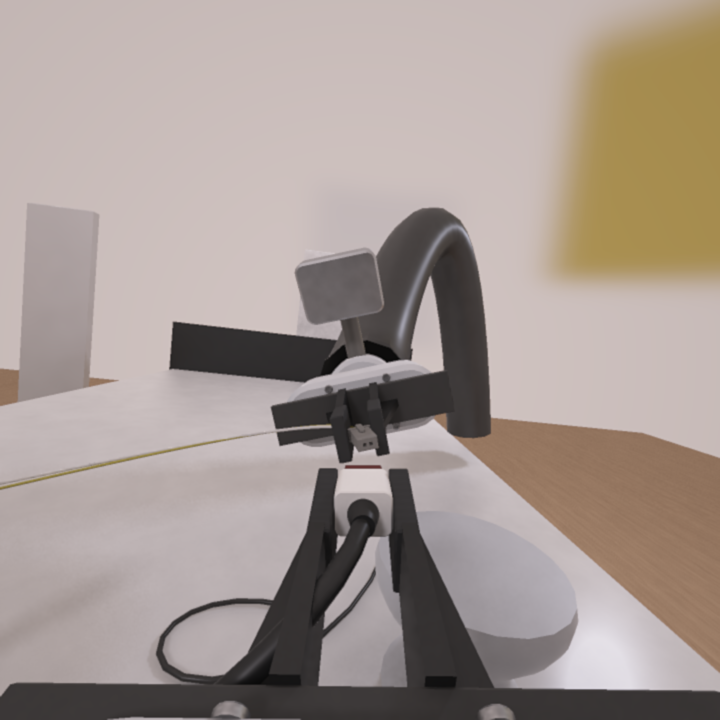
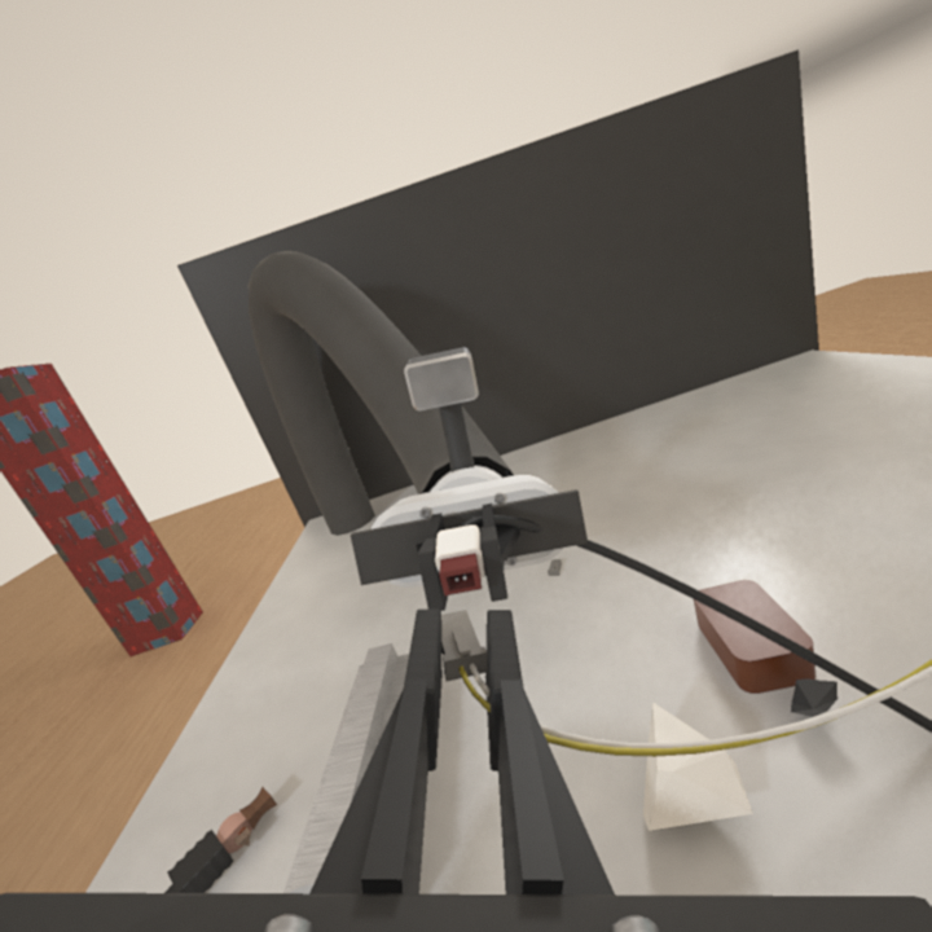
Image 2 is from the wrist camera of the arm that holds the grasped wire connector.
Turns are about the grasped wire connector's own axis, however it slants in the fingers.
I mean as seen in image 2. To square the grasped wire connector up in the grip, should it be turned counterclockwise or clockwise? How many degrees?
clockwise, 3.9°
